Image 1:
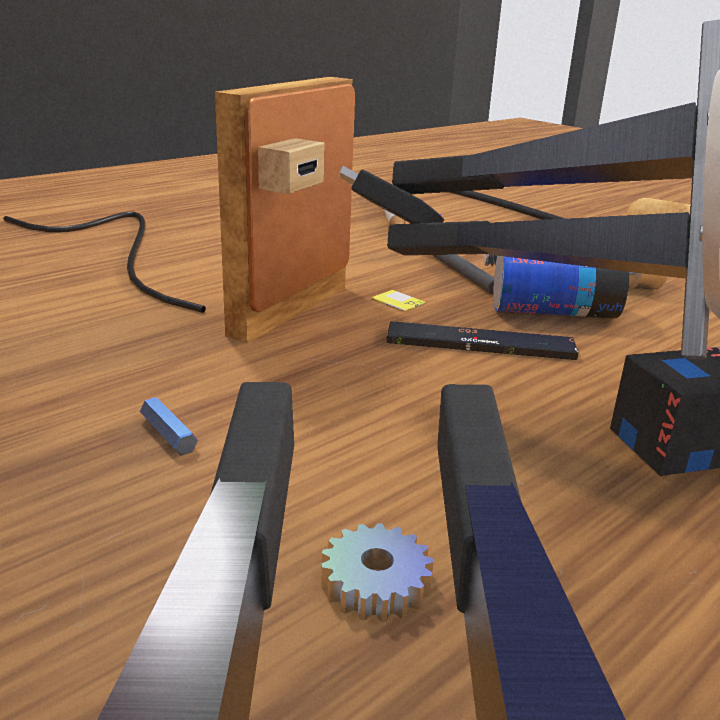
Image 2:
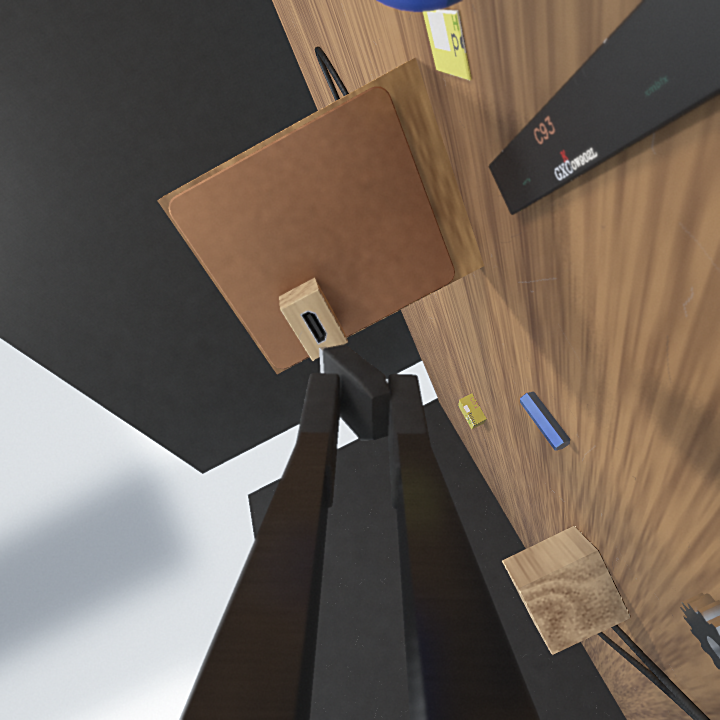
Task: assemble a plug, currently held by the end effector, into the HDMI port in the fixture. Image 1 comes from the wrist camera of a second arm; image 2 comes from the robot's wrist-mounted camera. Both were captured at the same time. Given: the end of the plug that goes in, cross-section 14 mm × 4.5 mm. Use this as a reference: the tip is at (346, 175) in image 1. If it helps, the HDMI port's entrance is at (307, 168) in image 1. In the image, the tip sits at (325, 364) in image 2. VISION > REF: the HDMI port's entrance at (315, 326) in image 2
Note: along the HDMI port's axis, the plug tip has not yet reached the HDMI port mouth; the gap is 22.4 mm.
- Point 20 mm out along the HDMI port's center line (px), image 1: (348, 175)
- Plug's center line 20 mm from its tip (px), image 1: (387, 197)
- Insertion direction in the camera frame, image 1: [-0.86, -0.25, 0.43]
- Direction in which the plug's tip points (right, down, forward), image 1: [-0.80, -0.50, 0.33]
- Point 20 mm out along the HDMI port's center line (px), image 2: (320, 347)
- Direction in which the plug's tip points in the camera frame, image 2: [-0.44, -0.34, 0.83]
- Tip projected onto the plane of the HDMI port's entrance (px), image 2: (319, 338)
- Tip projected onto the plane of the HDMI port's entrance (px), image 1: (299, 167)
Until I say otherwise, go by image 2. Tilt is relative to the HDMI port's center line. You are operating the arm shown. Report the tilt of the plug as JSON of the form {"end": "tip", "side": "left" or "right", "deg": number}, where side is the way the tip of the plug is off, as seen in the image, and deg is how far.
{"end": "tip", "side": "left", "deg": 15.8}
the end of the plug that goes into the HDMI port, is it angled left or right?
left
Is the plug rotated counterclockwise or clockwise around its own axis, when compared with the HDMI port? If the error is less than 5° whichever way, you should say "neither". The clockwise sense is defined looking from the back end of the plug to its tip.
Clockwise
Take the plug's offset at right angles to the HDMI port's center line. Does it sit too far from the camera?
Yes.
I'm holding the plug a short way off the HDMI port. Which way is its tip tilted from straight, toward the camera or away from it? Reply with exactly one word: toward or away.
away
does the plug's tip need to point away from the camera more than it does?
no
